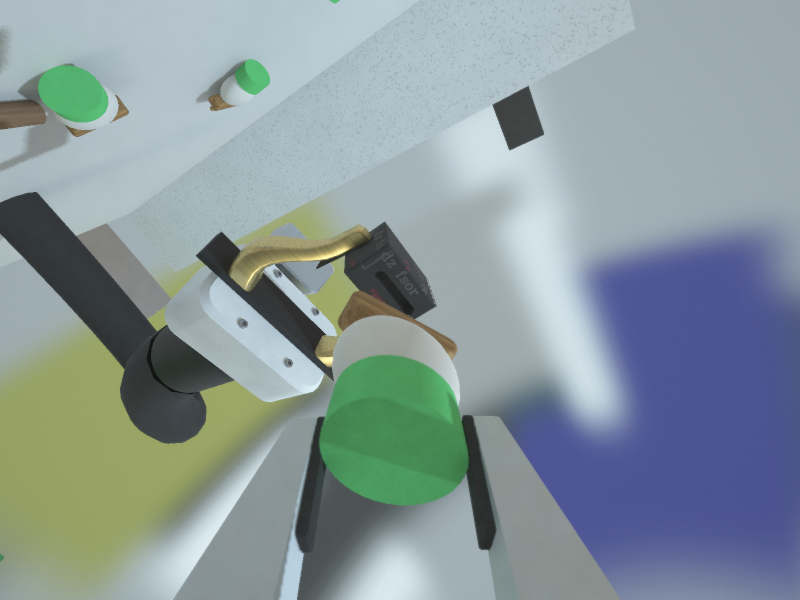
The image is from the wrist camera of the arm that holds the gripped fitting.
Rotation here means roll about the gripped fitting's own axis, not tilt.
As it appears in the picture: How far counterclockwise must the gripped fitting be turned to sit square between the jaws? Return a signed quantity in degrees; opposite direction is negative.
30
